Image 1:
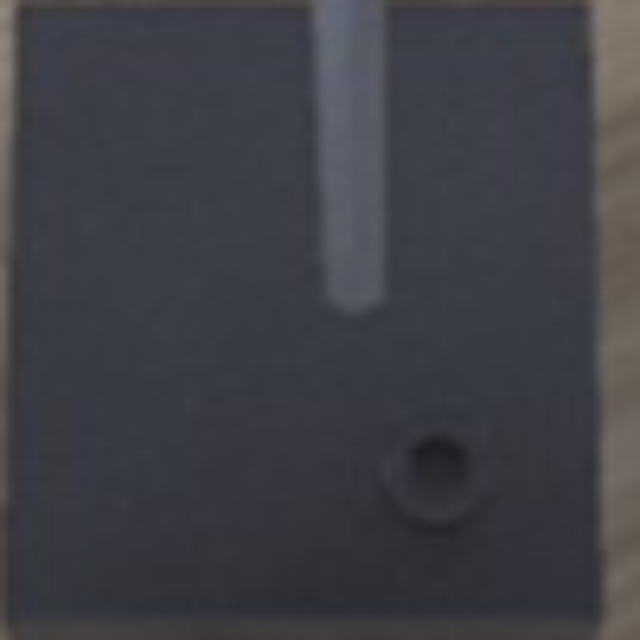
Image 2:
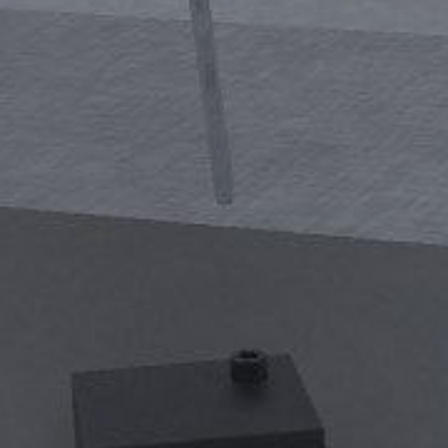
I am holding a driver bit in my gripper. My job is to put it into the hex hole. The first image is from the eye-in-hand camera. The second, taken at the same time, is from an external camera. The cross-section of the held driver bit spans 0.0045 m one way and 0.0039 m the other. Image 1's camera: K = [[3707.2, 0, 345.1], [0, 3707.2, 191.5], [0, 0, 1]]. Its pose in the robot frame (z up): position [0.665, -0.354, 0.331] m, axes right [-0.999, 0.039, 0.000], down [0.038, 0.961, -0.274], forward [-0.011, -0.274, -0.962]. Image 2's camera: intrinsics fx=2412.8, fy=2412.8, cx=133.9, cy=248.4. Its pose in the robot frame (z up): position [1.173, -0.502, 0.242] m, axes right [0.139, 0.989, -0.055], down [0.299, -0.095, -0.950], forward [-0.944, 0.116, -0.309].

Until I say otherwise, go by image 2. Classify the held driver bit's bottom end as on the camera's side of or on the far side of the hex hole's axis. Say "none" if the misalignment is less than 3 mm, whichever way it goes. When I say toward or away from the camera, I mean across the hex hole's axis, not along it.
Camera's side
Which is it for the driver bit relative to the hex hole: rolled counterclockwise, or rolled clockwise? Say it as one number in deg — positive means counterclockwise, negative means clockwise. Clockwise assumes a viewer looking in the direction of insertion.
0.0
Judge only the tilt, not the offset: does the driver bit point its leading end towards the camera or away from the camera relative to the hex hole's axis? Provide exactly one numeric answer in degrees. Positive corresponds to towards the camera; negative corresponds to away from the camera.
-1.1
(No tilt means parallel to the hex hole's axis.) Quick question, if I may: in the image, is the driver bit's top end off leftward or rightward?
It is off 4.7° leftward.
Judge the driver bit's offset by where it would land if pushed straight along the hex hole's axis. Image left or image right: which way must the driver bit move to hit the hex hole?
Image right
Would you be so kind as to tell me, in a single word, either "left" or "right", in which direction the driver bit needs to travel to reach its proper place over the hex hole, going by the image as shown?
right
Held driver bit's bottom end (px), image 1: [354, 284]
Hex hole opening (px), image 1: [437, 464]
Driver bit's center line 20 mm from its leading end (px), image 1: [352, 180]
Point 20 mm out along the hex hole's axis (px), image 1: [444, 409]
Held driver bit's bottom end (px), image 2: [226, 202]
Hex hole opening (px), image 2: [248, 355]
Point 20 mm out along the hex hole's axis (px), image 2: [245, 273]
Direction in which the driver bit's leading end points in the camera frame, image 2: [0.14, 0.94, 0.32]
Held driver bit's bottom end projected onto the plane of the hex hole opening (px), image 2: [233, 366]
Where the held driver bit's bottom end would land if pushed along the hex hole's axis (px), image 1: [353, 410]
